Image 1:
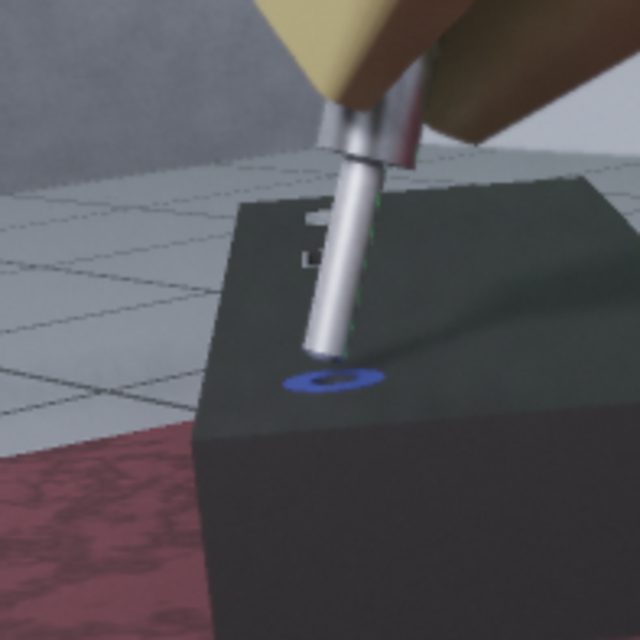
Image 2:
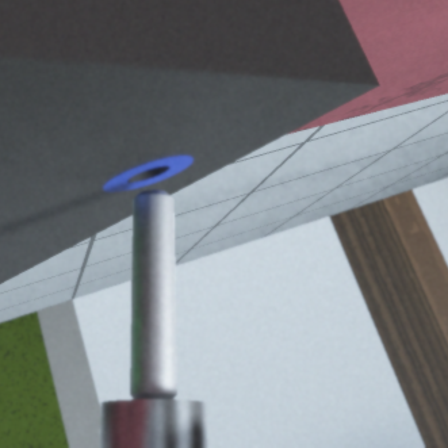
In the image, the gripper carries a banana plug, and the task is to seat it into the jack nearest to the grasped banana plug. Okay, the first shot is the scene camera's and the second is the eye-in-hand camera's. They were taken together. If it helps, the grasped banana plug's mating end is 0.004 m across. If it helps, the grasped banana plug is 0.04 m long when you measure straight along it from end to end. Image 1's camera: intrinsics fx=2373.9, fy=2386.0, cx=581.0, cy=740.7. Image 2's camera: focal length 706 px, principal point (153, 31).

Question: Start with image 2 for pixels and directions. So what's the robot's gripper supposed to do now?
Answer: Tilt the banana plug's back end 17 degrees right and 8 degrees away from the camera, pivoting on its tip. Shift the banana plug 1.1 mm towards the camera. Then push it straight in.
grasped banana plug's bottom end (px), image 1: (324, 359)
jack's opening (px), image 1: (334, 380)
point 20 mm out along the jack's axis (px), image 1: (311, 152)
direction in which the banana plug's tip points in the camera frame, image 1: [-0.23, 0.96, 0.18]
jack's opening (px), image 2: (148, 174)
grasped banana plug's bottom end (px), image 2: (153, 194)
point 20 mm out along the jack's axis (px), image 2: (219, 394)
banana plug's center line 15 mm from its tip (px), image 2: (153, 363)
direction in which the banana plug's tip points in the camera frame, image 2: [0.00, -0.86, 0.52]
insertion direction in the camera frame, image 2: [-0.31, -0.87, 0.39]
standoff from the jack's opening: 1.8 mm
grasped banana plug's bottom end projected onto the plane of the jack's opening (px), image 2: (147, 176)
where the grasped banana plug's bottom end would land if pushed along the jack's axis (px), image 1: (326, 379)
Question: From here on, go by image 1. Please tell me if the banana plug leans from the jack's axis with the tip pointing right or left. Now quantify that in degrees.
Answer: 18 degrees left
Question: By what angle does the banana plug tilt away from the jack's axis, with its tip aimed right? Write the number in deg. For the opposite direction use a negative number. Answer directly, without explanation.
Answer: -18
